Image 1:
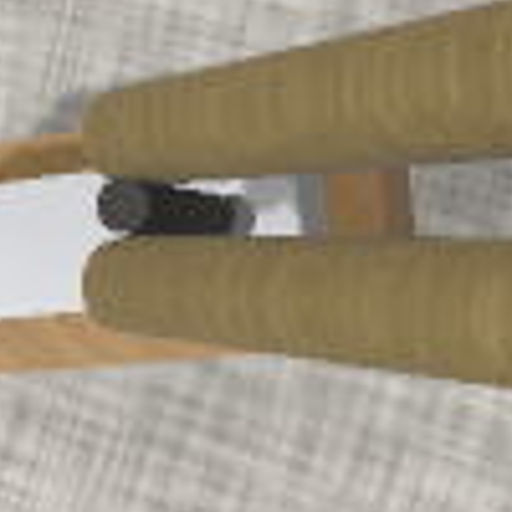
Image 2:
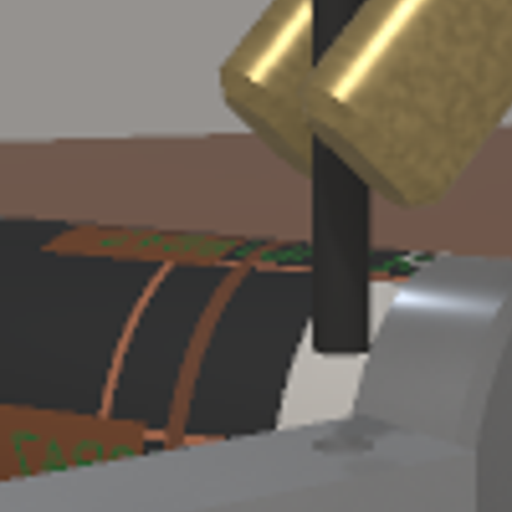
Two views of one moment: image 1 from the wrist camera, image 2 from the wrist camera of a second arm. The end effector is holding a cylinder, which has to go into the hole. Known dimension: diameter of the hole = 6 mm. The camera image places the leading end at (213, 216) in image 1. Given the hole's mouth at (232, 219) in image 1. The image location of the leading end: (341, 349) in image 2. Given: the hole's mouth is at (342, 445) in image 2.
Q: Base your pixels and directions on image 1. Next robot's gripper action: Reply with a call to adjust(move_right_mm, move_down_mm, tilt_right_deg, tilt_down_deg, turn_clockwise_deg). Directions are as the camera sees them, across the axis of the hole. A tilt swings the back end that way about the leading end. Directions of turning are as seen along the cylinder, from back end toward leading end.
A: adjust(0.2, 0.0, 0, 0, 0)

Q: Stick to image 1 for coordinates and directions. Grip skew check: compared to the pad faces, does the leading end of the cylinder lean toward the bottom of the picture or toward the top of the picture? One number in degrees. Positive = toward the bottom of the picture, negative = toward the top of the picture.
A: 1
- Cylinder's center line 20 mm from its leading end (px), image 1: (167, 210)
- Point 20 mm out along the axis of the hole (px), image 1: (191, 214)
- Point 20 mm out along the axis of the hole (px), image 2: (342, 236)
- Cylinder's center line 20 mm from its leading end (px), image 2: (341, 137)
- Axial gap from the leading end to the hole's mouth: 9.3 mm
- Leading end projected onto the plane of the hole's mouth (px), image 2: (341, 445)
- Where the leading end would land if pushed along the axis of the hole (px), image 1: (231, 218)
